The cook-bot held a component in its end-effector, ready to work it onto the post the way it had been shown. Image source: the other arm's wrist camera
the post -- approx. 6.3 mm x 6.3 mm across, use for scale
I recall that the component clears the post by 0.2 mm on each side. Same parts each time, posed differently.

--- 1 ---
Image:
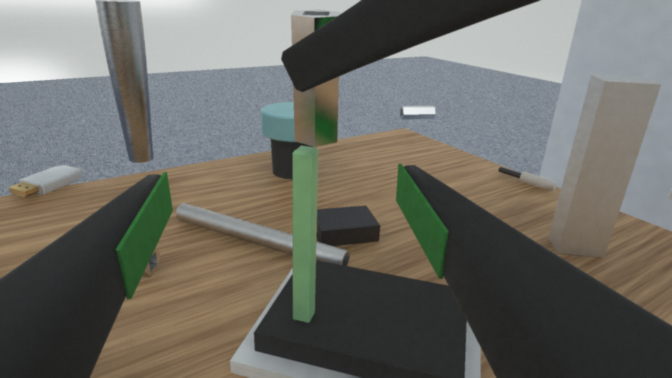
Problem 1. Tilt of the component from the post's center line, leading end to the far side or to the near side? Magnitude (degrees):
5° to the far side

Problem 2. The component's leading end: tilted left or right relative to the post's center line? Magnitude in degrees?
1° right

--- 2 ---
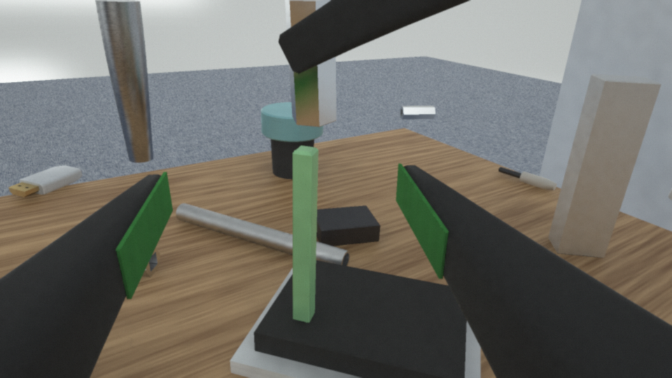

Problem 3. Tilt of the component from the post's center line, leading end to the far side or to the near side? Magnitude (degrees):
5° to the far side

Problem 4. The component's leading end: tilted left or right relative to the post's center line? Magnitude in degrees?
3° right

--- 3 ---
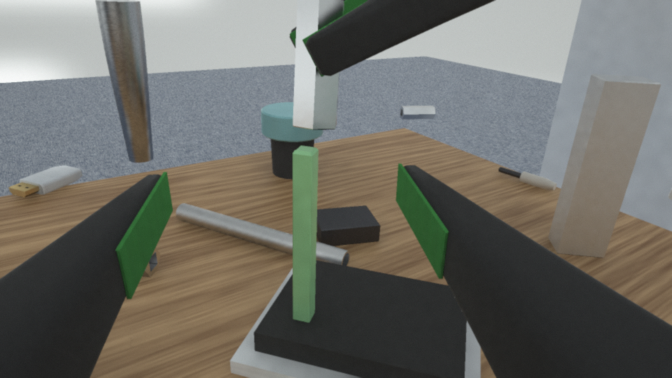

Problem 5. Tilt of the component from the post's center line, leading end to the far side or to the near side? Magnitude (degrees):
7° to the near side

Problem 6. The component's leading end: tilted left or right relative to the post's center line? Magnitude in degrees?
2° left

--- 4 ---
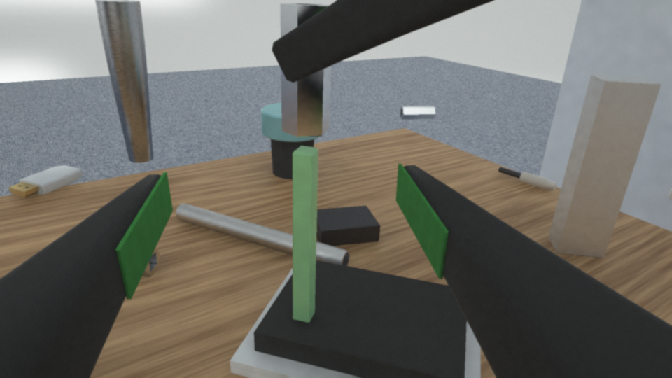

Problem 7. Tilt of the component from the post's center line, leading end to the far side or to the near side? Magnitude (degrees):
0°

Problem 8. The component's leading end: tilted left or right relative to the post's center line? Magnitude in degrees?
0°

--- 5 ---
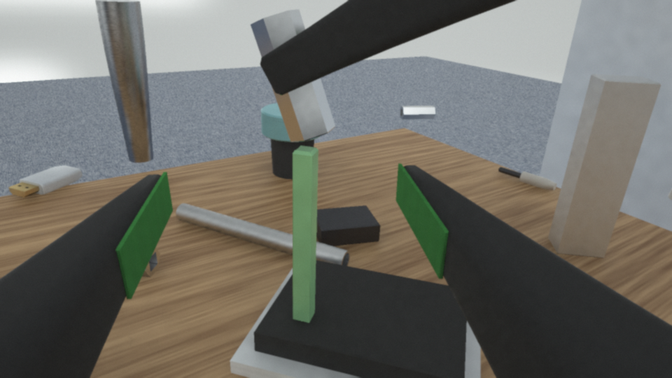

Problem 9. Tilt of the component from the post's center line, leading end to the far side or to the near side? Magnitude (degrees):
8° to the near side

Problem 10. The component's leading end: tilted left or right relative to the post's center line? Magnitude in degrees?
19° right
